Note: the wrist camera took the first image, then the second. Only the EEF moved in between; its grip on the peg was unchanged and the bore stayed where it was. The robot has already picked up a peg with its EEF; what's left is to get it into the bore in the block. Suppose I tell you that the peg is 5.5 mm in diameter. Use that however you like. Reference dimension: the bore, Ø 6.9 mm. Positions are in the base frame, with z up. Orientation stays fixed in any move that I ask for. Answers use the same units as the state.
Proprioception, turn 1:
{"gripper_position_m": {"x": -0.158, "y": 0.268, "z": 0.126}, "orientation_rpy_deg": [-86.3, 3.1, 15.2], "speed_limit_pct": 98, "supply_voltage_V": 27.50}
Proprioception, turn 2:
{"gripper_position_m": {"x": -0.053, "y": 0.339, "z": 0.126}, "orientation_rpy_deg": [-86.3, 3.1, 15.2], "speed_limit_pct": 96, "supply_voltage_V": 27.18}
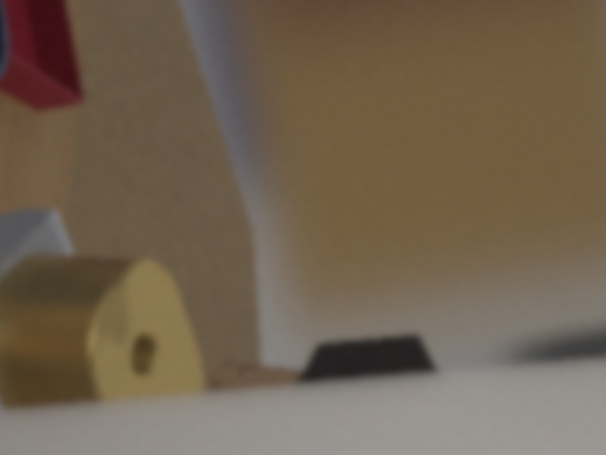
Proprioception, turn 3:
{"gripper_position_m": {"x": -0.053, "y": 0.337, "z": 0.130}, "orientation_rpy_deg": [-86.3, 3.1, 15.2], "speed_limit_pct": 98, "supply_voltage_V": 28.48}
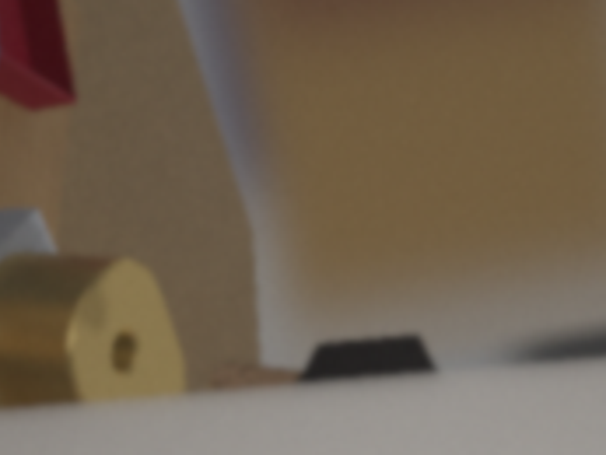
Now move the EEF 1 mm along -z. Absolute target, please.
{"x": -0.053, "y": 0.337, "z": 0.129}
